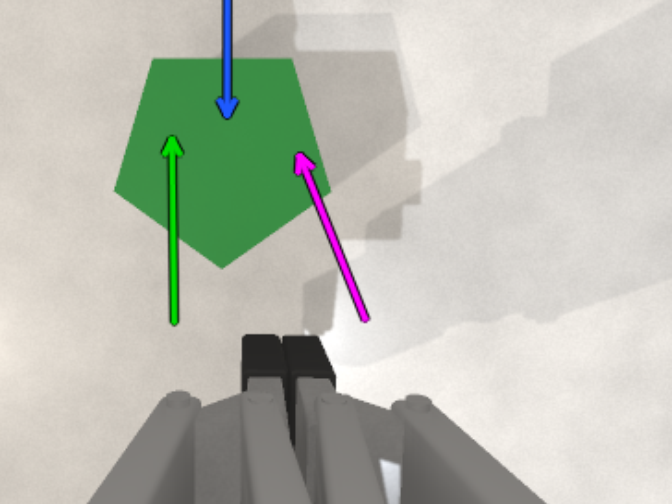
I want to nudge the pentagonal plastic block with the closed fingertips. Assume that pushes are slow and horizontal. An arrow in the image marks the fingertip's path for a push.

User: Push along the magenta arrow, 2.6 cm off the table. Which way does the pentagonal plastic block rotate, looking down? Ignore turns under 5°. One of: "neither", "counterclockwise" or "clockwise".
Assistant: counterclockwise
